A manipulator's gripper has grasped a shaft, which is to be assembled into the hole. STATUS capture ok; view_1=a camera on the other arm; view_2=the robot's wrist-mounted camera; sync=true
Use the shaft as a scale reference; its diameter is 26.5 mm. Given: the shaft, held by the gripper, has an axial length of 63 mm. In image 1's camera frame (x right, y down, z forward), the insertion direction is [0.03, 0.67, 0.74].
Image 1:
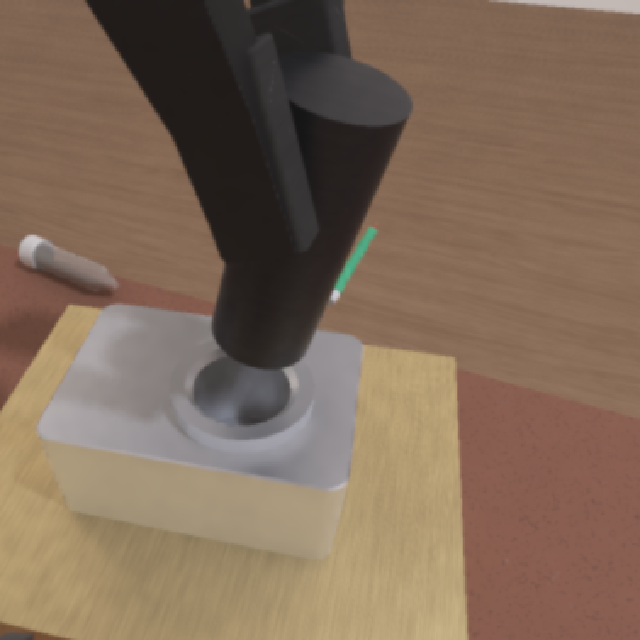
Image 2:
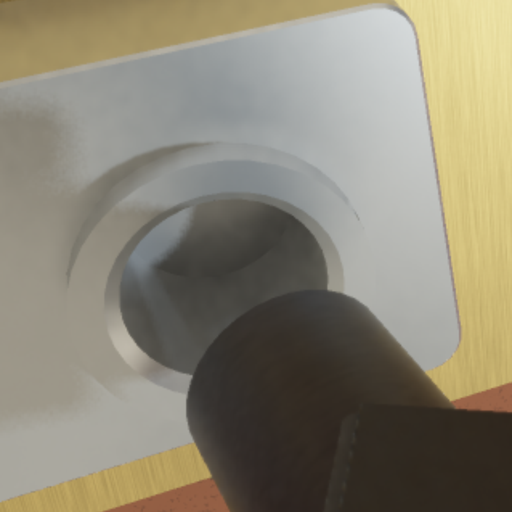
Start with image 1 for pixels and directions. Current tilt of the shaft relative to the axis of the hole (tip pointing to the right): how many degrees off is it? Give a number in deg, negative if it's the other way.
-11

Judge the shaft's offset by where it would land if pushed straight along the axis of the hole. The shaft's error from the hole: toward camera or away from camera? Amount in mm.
Toward camera, 2 mm.

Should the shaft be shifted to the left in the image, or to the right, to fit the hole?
It should be shifted to the left.

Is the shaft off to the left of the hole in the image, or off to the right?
It's off to the right.

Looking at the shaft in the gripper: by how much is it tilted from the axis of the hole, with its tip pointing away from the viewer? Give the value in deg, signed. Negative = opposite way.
4

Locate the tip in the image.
(260,331)

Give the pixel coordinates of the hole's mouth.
(241,383)

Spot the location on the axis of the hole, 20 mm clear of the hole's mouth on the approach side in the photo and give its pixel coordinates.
(242,331)

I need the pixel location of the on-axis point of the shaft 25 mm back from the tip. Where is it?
(285,256)

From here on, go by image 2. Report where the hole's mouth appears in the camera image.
(228,298)

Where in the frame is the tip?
(291,384)

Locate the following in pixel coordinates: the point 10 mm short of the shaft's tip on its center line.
(323,430)

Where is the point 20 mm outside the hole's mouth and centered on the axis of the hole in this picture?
(246,381)

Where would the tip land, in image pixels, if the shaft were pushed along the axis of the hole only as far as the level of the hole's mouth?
(266,294)

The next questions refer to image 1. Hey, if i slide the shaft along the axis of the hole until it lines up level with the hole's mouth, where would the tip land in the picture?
(258,388)
